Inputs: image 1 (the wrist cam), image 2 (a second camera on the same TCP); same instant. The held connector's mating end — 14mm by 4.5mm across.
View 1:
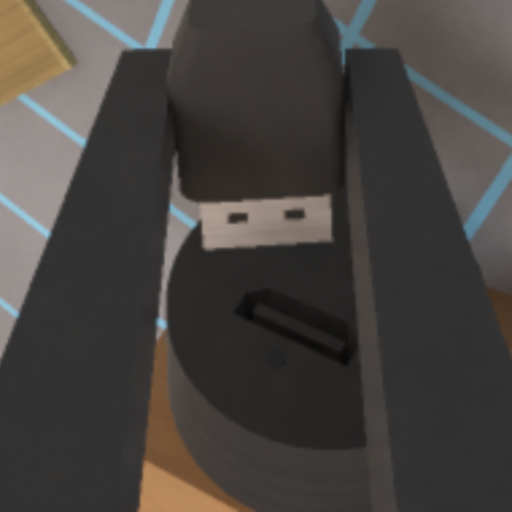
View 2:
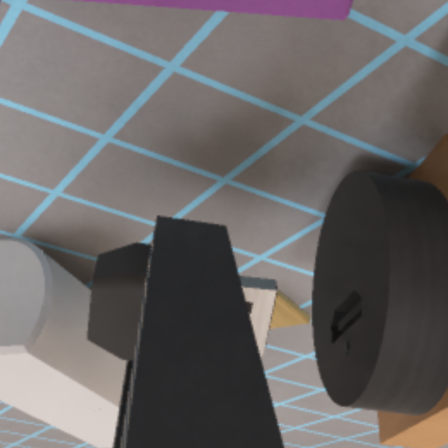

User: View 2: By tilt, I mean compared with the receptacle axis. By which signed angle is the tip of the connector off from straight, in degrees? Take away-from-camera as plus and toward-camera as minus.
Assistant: -4°
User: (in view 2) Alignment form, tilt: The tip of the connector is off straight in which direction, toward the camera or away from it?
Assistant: The tip is off straight by 4° toward the camera.
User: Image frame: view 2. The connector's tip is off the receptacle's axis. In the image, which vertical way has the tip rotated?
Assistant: Up
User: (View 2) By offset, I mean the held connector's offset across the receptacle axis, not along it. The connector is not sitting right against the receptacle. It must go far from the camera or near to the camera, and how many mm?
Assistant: Near to the camera, by 3.7 mm.
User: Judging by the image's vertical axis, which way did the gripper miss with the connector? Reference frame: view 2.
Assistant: Down
